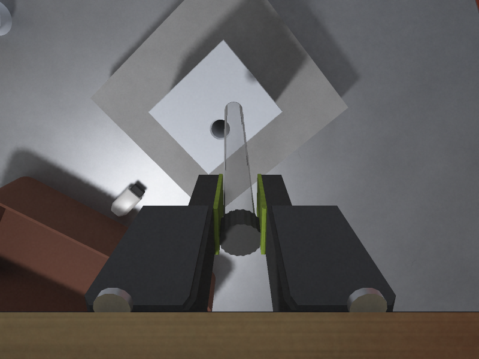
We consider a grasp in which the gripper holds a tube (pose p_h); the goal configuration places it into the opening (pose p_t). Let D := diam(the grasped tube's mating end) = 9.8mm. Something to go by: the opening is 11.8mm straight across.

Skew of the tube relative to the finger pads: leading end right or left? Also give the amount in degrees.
2° left
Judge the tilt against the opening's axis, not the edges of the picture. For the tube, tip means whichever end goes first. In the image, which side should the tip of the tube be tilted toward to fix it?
Right
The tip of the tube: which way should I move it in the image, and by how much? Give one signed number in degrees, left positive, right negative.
-2°
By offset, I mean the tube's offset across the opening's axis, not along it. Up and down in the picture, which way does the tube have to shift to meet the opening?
Down
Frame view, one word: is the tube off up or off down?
up
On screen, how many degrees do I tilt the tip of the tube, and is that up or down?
13°, down
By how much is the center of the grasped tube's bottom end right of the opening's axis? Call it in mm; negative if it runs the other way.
8.7
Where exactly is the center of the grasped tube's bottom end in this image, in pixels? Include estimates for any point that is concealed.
[233, 109]
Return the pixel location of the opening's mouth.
[220, 129]
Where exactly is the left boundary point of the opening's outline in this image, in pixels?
[211, 129]
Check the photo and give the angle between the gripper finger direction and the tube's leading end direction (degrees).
13
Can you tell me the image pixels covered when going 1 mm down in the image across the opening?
1.6
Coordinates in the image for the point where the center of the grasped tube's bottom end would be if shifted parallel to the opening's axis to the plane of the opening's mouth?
[234, 104]
